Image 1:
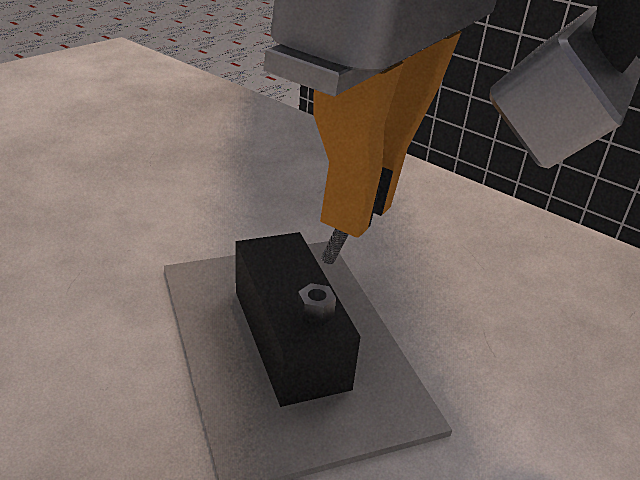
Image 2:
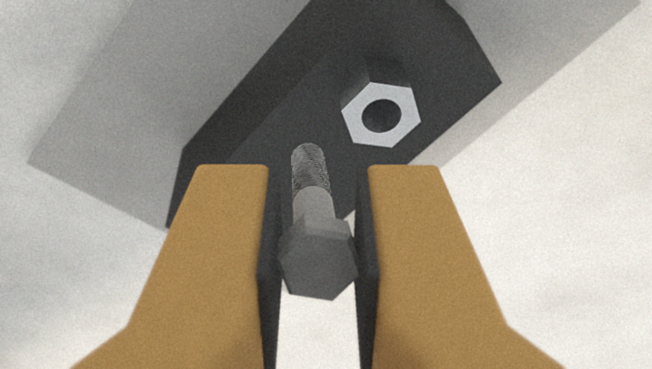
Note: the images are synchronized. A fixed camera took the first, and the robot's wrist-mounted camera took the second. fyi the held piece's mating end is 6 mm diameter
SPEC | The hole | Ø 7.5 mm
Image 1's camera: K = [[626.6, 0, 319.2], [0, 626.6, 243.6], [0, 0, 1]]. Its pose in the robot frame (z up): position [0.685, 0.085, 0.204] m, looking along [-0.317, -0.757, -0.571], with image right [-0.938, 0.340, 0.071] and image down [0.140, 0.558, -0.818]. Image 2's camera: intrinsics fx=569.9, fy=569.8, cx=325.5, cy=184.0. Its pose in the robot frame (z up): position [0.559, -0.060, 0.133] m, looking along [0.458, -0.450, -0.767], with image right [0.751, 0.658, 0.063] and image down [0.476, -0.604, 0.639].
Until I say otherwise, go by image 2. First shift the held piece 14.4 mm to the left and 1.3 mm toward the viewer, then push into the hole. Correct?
No. That move goes the wrong way. Swing the held piece's tail end 3° to the left and 17° away from the viewer, pivoting on its tip. Move the held piece 14.4 mm to the right and 1.3 mm toward the viewer. Then slide it straight in.
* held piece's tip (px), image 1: [327, 259]
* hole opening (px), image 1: [317, 294]
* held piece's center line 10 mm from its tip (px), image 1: [336, 242]
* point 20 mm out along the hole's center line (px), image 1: [320, 254]
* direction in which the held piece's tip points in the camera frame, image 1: [-0.33, 0.68, 0.66]
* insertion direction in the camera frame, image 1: [-0.07, 0.82, 0.57]
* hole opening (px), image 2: [381, 116]
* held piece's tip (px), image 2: [307, 158]
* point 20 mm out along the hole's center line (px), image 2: [398, 184]
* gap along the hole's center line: 7.5 mm
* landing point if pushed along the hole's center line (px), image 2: [306, 134]
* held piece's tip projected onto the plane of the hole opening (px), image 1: [326, 273]
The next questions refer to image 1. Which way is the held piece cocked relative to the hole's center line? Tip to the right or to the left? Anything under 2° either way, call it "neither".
left
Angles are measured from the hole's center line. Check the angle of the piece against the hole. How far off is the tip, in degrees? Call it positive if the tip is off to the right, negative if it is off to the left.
-16°
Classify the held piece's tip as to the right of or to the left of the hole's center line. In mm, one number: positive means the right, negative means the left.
2.9
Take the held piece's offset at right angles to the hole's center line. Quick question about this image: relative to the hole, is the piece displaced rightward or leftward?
It's displaced rightward.
